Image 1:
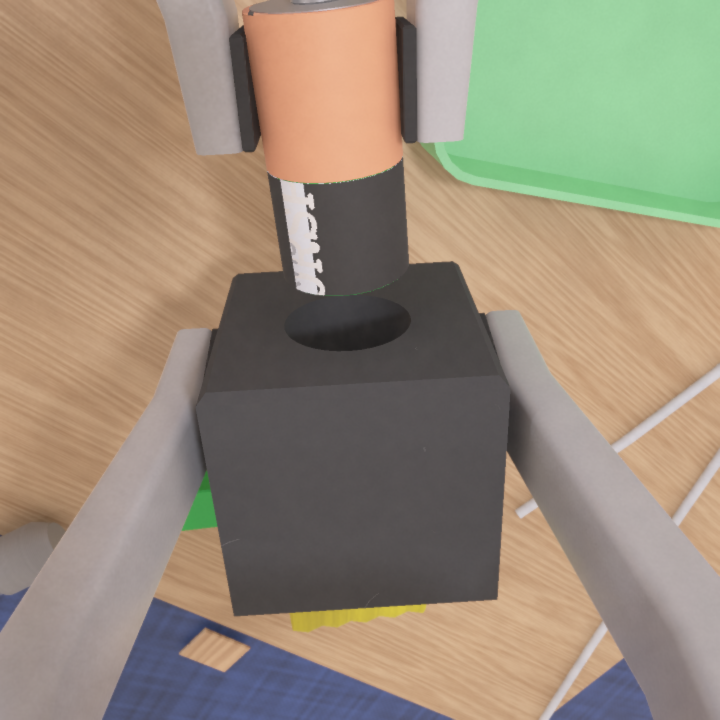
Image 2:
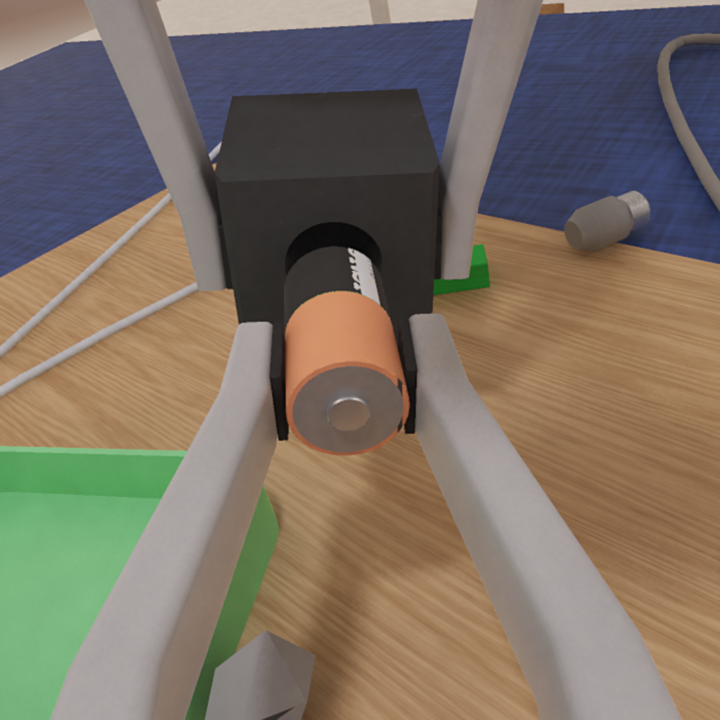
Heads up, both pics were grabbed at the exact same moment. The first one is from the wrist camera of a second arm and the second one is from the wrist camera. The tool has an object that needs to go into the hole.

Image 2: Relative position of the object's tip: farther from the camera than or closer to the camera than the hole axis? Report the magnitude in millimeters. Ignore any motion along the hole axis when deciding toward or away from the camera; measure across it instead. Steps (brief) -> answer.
Image 2: tip at (333, 290), hole at (333, 265)
Image 1: tip at (346, 267), hole at (347, 321)
Let g be the gap along the axis, d the offset away from image 2's camera, and s the offset to the right in image 2
s ≈ -0.4 mm
In image 2 it looks 6.5 mm out along the axis: 0.53 g + 0.85 d = 6.5
In image 1 it looks 11.0 mm out along the axis: 0.9 g + 0.44 d + 0.01 s = 11.0
Solving: g = 12.2 mm, d = 0.0 mm
Final answer: 0.0 mm

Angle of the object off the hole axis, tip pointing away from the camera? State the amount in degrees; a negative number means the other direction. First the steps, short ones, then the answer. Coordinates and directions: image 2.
If it were straight, the object would be seen about 34° from end-on
It's seen about 31° from end-on
Its back end leans 34 - 31 = 3° closer to the camera, so its tip points farther from the camera
Final answer: +3

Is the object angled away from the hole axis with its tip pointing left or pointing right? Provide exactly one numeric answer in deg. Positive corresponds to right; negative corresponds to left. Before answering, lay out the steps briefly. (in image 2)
Tip at (333, 290)
50 mm back along its center line: (348, 411)
If it were straight, that would be at (338, 422)
The difference has a component of 10.3 px right
At about 4.74 px/mm, that's 10.3 / 4.74 = 2.2 mm
Its back end leans asin(2.2 / 50) = 3° that way, so its tip points left
Final answer: -3
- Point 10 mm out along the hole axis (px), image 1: (344, 277)
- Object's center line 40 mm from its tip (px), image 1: (324, 62)
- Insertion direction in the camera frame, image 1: [0.05, 0.87, 0.49]
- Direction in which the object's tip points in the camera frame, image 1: [0.09, 0.84, 0.54]
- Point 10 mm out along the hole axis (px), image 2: (334, 285)
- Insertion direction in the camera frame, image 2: [-0.05, -0.63, 0.77]
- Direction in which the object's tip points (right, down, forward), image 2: [-0.09, -0.58, 0.81]
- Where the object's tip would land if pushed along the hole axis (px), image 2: (332, 265)
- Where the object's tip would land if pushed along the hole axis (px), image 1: (349, 320)

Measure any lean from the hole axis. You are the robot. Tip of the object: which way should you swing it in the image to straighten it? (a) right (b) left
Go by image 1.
b

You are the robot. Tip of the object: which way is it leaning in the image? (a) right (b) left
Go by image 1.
a
